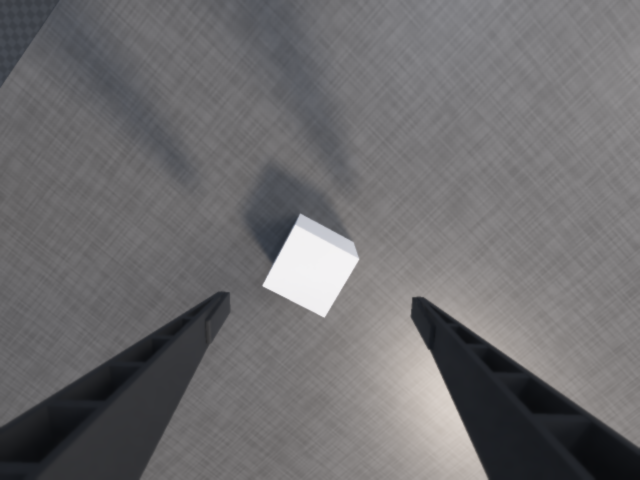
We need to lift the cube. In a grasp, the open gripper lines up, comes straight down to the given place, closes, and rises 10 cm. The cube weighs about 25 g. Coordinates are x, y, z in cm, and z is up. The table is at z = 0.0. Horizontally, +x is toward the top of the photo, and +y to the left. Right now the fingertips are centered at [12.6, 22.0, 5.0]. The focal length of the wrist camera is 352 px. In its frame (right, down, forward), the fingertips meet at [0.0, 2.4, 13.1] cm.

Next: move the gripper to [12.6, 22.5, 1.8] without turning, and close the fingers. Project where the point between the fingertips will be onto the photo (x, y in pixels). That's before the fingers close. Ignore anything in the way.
[311, 275]

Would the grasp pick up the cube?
Yes.

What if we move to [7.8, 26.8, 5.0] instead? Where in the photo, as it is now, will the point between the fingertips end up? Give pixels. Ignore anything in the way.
[201, 413]

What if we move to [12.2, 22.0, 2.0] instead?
[321, 285]

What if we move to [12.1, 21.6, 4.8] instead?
[331, 313]

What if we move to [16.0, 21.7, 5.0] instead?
[330, 211]

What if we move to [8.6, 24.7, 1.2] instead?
[268, 348]

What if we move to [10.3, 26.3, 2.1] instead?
[228, 324]

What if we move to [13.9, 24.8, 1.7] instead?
[258, 246]
